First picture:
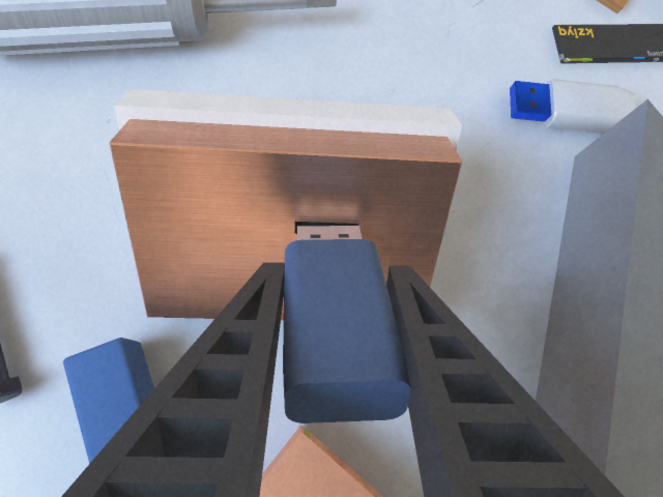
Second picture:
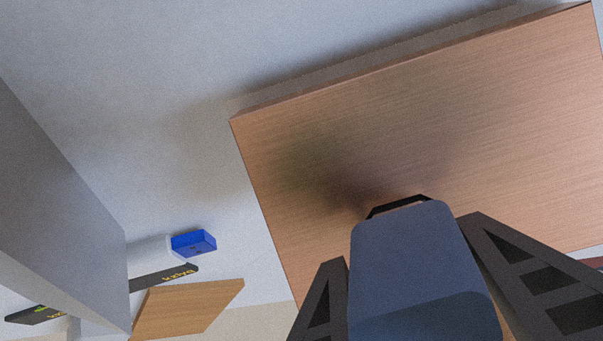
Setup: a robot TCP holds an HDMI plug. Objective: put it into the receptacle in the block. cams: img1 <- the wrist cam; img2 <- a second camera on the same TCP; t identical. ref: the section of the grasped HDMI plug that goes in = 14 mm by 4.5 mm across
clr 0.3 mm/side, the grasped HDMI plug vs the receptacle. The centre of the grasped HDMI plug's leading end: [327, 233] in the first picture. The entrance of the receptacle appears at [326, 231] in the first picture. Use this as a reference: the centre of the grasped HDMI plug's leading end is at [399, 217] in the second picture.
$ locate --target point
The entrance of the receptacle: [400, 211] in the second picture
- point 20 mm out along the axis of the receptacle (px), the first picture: [328, 288]
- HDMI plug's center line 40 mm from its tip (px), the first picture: [344, 375]
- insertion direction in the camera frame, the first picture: [-0.04, -0.58, 0.81]
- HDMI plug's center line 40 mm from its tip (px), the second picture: [420, 318]
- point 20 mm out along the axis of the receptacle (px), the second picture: [411, 249]
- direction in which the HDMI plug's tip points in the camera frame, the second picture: [0.10, -0.26, 0.96]
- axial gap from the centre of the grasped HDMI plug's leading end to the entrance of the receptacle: 1.7 mm
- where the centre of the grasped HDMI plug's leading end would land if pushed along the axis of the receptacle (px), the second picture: [399, 214]
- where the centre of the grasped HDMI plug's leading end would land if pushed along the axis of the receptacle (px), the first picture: [327, 229]
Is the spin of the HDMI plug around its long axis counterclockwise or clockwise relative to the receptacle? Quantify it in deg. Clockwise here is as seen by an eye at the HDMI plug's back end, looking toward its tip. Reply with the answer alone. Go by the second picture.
counterclockwise, 2°
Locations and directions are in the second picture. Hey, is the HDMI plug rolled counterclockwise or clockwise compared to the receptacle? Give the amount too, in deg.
counterclockwise, 2°
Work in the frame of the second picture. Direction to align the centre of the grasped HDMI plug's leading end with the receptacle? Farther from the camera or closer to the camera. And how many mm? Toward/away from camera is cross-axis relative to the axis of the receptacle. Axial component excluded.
closer, 0.6 mm
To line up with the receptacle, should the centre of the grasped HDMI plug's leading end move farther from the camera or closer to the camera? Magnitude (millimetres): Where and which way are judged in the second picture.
closer, 0.6 mm
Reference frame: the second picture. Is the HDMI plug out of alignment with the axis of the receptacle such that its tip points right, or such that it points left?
right
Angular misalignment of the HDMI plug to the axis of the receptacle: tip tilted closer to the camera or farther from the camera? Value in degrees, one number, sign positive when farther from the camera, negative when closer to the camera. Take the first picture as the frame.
0
